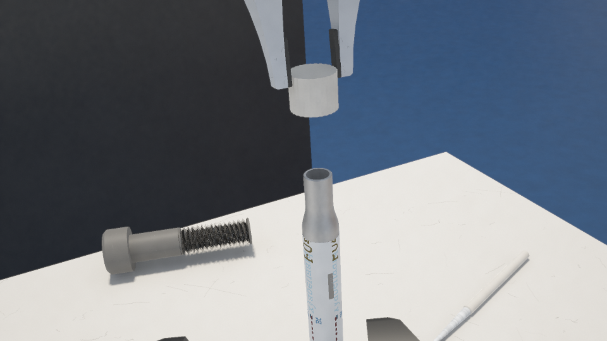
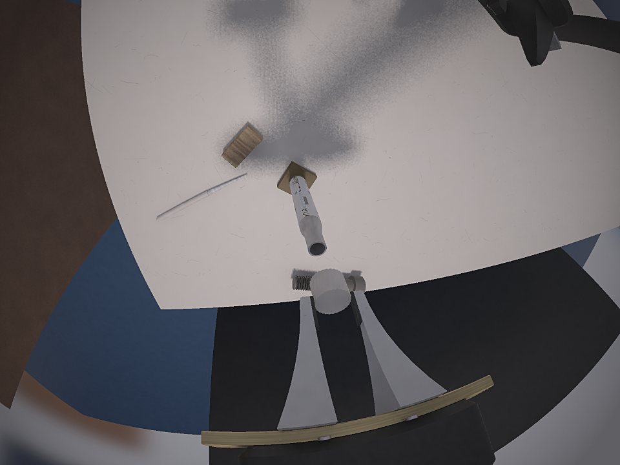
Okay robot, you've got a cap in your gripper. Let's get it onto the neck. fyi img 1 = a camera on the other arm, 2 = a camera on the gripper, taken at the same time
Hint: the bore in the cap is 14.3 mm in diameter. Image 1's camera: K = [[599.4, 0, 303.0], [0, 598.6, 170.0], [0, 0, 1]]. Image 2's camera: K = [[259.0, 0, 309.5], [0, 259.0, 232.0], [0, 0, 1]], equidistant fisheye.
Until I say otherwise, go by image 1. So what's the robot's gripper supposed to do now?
It's lined up and straight, so guide it straight on.
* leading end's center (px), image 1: (314, 108)
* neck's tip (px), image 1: (317, 174)
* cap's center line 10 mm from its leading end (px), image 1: (313, 85)
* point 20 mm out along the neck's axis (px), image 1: (315, 132)
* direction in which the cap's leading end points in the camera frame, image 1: [0.06, 0.89, 0.46]
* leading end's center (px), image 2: (326, 281)
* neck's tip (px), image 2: (317, 249)
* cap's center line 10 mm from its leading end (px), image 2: (330, 294)
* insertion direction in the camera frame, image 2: [-0.16, -0.55, 0.82]
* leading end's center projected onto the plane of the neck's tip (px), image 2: (317, 249)
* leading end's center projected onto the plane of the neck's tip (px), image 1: (317, 173)
